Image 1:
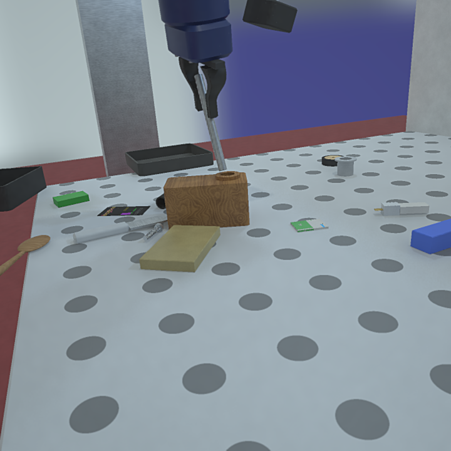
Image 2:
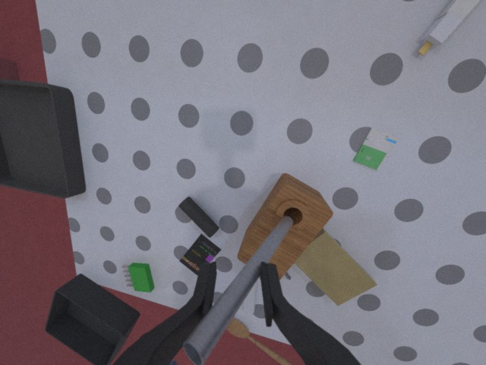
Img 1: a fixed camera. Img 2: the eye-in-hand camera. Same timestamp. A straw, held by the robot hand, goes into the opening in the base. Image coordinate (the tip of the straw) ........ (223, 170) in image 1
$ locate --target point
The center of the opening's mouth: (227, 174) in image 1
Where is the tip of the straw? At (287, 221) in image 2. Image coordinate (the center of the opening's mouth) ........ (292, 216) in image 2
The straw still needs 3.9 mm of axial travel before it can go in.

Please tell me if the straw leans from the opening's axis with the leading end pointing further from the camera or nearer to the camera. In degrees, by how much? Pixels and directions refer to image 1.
nearer, 16°
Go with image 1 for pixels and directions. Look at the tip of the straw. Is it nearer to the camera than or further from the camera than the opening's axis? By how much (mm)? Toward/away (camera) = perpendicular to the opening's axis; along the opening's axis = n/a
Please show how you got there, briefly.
Image 1: leading end at (223, 170), opening at (227, 174)
Image 2: leading end at (287, 221), opening at (292, 216)
Let g be the gap along the axis, d the offset away from image 1's camera, and s the offset to the right in image 1
s ≈ -4.5 mm
In image 1 it looks 4.3 mm out along the axis: 0.97 g + 0.24 d = 4.3
In image 2 it looks -4.6 mm across the axis (right is positive): -0.76 d + 0.65 s = -4.6
Solving: g = 3.9 mm, d = 2.2 mm
Answer: further, 2.2 mm
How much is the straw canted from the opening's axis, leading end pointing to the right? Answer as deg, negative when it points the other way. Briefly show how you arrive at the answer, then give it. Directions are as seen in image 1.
Leading end at (223, 170)
50 mm back along its center line: (211, 124)
If it were straight, that would be at (219, 122)
The difference has a component of 8.7 px to the left
At about 0.96 px/mm, that's 8.7 / 0.96 = 9.1 mm
Its back end leans asin(9.1 / 50) = 10° that way, so its leading end points to the right
Answer: 10
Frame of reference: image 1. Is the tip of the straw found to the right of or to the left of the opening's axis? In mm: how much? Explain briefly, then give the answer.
Leading end at (223, 170), opening at (227, 174)
Gap along the axis ≈ 3.9 mm
Pushed straight in, it lands at (223, 173)
Its miss has a component of 4.2 px to the left
Scale that way ≈ 0.94 px/mm
Offset = 4.2 / 0.94 = 4.5 mm
Answer: left, 4.5 mm
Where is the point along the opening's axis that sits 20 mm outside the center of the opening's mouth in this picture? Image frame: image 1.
(226, 155)
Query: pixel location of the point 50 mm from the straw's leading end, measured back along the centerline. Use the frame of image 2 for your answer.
(260, 259)
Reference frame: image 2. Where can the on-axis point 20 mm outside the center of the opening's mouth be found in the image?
(294, 228)
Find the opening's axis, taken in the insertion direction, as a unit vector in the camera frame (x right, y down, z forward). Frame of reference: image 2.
[0.19, -0.25, 0.95]
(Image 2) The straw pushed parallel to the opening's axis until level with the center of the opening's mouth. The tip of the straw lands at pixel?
(287, 219)
